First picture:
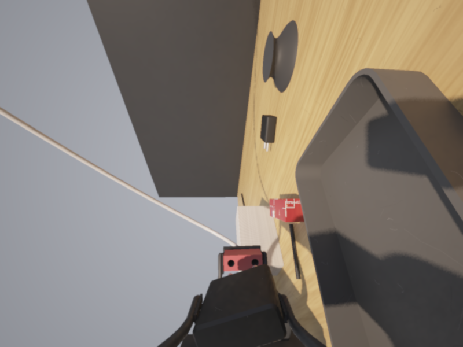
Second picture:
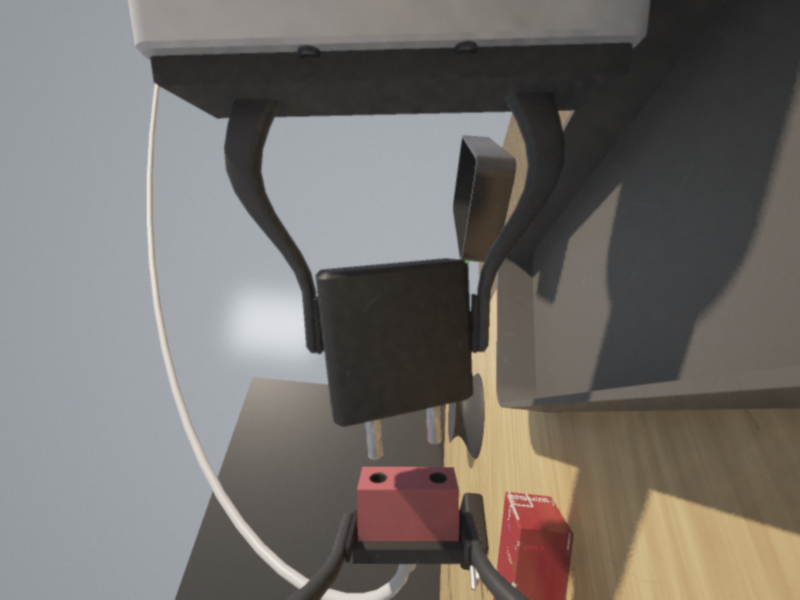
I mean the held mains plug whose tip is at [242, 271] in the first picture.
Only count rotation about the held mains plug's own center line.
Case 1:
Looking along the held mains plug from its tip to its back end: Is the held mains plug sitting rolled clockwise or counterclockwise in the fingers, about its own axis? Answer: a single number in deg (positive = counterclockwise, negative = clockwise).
-18.4
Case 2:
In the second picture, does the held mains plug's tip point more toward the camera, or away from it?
away
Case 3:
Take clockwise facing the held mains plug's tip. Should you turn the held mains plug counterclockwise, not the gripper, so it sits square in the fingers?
yes
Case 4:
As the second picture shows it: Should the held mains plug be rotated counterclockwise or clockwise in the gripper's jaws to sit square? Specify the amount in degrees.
18.4 degrees clockwise
